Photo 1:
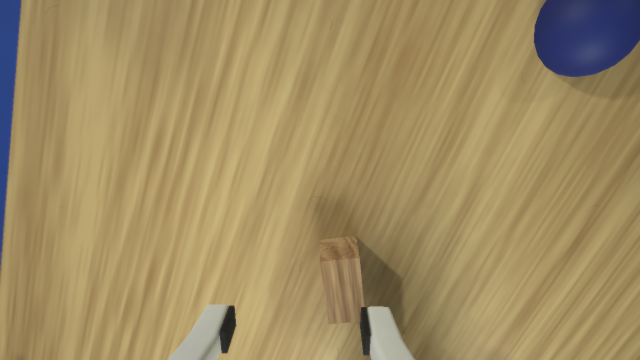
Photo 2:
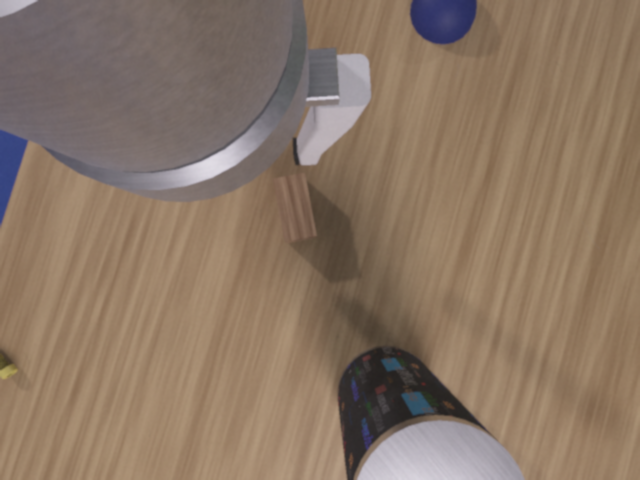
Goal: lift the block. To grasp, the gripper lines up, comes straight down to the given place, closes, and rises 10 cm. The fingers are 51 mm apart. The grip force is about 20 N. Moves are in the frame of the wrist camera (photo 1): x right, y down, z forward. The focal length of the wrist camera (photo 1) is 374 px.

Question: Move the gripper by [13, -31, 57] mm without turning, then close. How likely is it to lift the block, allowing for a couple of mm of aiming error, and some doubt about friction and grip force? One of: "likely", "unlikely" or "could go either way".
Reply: unlikely

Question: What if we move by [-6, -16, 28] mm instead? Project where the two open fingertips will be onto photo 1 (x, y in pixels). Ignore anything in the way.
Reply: [235, 261] and [340, 263]
